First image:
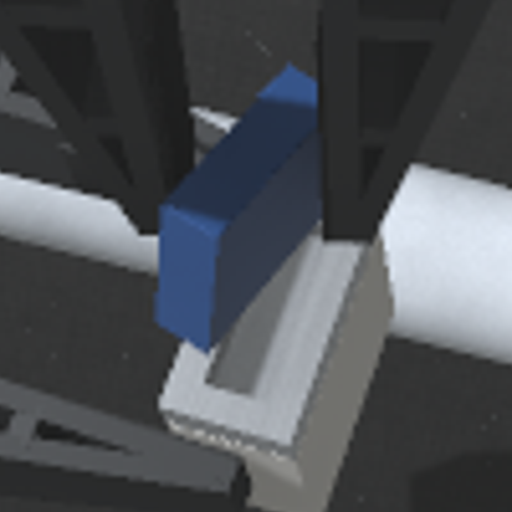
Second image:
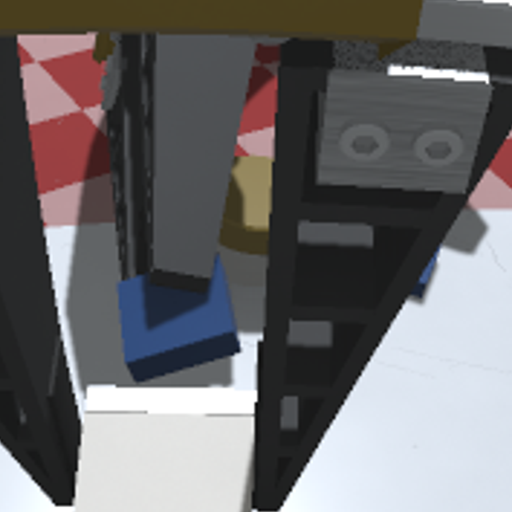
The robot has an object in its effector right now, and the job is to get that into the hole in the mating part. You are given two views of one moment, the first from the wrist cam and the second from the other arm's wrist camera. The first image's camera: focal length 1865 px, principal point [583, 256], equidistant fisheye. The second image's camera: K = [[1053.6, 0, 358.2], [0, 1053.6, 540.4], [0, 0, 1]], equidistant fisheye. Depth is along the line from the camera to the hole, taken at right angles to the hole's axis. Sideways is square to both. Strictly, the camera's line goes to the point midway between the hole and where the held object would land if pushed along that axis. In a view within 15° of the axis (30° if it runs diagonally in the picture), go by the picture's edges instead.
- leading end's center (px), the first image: [240, 270]
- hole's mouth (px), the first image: [269, 304]
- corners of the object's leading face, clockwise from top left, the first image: [271, 189], [321, 220], [207, 356], [156, 323]
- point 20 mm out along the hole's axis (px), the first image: [246, 236]
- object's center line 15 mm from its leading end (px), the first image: [247, 202]
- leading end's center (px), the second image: [183, 358]
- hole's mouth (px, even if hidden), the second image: [173, 410]
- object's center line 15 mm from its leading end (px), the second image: [176, 309]
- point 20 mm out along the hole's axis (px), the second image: [179, 333]
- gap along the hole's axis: 12 mm
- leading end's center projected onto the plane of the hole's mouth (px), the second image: [179, 406]
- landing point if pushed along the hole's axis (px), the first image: [254, 311]
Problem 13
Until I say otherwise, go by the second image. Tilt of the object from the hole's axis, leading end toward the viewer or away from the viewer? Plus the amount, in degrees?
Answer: 9.5 degrees toward
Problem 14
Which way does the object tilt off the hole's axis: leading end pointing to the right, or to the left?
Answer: right
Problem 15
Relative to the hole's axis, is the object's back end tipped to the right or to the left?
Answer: left
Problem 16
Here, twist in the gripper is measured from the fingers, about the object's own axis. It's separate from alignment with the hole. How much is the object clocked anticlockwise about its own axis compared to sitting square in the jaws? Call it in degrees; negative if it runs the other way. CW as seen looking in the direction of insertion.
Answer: -30.4
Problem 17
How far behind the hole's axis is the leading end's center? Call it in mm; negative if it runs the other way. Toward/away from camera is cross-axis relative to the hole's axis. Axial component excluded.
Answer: -2
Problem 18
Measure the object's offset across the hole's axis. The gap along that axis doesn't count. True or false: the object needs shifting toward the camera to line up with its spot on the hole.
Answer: False
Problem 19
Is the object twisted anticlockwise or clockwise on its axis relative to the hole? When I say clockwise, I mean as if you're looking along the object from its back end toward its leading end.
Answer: clockwise
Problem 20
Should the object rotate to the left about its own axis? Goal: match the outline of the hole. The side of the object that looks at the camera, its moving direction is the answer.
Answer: no
